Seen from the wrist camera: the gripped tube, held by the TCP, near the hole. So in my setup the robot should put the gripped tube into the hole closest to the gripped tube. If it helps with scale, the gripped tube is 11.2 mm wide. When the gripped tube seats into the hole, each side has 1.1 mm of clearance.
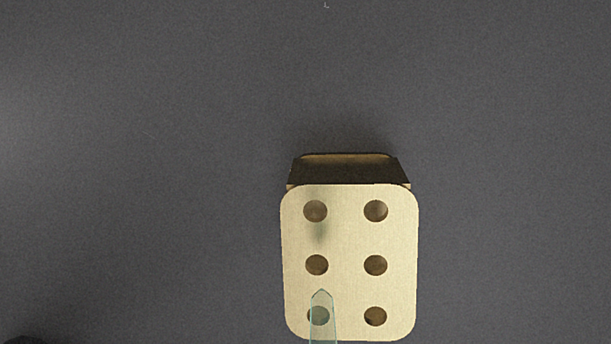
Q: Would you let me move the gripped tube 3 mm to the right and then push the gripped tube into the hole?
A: No. That move goes the wrong way. Tilt the gripped tube's rear end 10.4 degrees further from the camera, pivoting on its tip. Shift the gripped tube 3 mm to the left. Then push it straight in.
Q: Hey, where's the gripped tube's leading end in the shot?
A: (321, 290)
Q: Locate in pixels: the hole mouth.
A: (316, 265)
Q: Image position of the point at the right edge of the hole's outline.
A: (328, 265)
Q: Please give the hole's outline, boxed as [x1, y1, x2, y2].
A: [304, 254, 328, 275]
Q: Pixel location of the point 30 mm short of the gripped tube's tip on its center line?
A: (322, 330)
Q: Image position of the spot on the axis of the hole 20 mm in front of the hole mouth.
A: (315, 291)
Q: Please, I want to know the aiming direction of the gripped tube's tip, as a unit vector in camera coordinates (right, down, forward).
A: [0.01, -0.01, 1.00]
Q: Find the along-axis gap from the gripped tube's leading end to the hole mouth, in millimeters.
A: 19 mm
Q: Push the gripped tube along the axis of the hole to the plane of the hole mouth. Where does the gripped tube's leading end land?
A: (322, 266)
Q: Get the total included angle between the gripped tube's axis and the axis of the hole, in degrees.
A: 10.6 degrees
